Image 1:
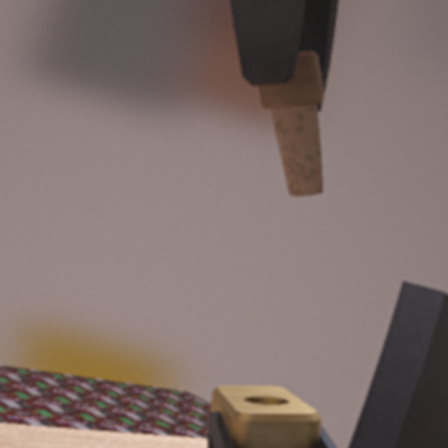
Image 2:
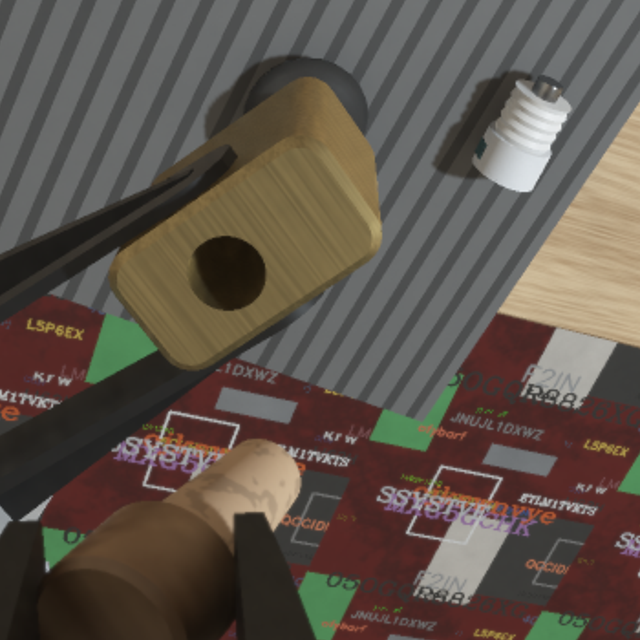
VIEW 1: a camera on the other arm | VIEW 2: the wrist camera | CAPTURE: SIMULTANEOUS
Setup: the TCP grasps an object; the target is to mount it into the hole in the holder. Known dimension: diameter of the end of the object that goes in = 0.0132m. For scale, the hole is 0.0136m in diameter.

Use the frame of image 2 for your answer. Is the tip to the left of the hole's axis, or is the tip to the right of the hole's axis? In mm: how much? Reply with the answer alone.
10.7 mm right
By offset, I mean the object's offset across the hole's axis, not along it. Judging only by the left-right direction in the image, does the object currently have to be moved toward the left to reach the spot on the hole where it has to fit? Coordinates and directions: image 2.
Yes
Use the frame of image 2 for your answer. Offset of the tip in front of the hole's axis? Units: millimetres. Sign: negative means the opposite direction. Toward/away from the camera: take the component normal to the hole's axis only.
-5.0
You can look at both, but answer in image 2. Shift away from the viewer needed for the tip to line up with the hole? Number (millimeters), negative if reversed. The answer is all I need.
-5.0
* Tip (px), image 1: [306, 192]
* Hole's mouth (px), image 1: [266, 400]
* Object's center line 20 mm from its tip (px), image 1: [296, 126]
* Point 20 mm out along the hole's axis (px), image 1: [270, 332]
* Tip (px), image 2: [263, 475]
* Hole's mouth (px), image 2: [226, 273]
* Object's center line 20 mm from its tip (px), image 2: [195, 545]
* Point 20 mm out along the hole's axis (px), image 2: [216, 314]
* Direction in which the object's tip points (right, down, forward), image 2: [0.35, -0.35, 0.87]
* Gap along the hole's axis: 61.3 mm
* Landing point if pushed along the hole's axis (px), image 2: [282, 312]
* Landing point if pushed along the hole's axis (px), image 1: [299, 398]
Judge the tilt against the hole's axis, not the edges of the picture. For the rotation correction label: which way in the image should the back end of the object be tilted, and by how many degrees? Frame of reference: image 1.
Right, 8°
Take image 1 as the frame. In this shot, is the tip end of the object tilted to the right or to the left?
It's tilted to the right.
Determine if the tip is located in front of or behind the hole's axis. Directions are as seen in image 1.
Behind
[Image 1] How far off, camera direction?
6.7 mm too far from the camera.
